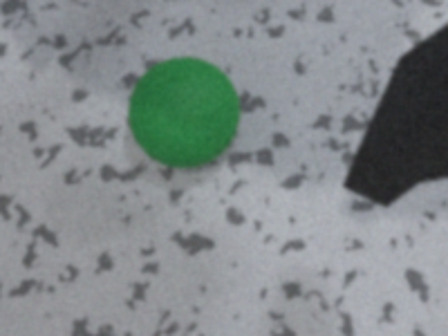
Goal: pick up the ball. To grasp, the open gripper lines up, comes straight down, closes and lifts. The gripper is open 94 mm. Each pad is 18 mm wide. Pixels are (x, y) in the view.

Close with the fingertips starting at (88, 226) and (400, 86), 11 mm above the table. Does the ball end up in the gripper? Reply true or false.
false
